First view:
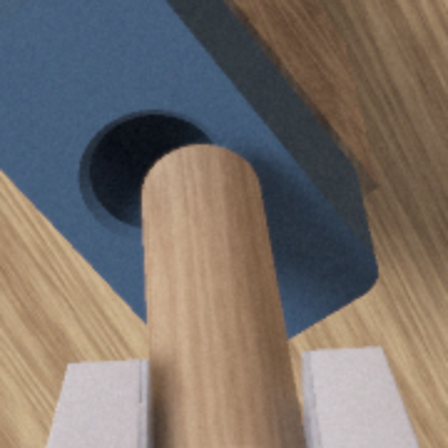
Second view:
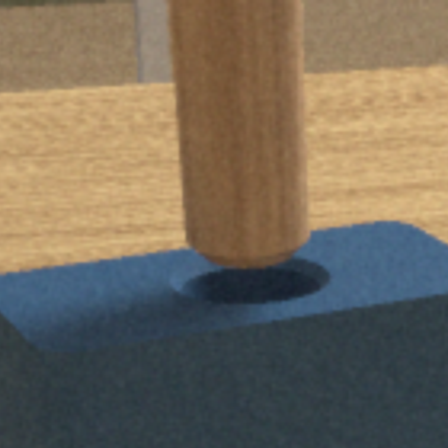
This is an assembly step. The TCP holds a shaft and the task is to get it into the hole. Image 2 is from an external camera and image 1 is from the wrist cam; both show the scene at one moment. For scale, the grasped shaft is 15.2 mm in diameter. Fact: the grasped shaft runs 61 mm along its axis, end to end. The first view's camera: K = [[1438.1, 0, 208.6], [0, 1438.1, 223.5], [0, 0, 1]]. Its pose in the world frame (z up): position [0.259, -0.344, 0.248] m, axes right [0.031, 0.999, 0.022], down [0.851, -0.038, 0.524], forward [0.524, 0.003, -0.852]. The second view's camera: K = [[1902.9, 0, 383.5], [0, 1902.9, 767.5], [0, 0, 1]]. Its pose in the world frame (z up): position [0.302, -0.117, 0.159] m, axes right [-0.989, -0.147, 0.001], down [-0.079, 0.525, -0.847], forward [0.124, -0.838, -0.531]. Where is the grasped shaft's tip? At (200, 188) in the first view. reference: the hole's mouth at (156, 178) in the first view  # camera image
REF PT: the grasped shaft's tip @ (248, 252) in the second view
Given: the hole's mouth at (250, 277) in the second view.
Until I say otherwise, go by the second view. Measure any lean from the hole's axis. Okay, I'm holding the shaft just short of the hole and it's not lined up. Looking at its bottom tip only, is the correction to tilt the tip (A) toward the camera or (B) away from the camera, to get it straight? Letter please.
A
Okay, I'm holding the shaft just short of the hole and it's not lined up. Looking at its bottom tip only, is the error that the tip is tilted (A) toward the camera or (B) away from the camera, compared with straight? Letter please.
B
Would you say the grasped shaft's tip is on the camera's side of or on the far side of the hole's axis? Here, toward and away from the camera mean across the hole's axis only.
camera's side
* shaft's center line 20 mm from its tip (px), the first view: (209, 275)
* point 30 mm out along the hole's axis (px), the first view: (153, 309)
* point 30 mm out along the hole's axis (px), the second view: (241, 29)
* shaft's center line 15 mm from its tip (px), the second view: (241, 128)
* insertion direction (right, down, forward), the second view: [0.00, 0.85, 0.53]
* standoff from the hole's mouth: 5.1 mm
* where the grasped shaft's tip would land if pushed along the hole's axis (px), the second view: (250, 292)
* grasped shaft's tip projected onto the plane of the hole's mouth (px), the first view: (199, 169)
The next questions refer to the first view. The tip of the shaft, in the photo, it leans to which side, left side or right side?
left
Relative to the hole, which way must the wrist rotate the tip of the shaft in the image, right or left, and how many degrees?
Right, 2 degrees
